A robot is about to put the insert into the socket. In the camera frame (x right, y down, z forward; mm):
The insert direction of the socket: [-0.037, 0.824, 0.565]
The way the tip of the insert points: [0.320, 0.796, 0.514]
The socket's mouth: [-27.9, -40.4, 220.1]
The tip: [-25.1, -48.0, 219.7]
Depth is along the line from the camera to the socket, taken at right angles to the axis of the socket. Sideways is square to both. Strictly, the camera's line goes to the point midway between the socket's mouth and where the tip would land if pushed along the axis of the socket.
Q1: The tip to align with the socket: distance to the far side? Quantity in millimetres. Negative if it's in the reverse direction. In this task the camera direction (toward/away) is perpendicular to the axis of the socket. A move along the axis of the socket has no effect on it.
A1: -3.7
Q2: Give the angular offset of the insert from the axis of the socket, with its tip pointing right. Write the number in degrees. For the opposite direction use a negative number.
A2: 20
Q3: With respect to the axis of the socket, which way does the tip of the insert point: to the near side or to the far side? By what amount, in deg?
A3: near side, 4°
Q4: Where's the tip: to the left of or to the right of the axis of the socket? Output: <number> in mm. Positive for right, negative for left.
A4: 3.0
